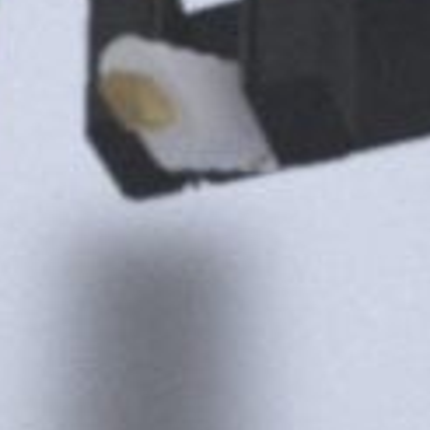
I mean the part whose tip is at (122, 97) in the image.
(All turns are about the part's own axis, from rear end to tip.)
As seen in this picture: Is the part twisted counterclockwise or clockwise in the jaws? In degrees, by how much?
Counterclockwise, 25 deg

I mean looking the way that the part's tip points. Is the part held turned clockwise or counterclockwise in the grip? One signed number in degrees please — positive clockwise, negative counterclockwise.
+25
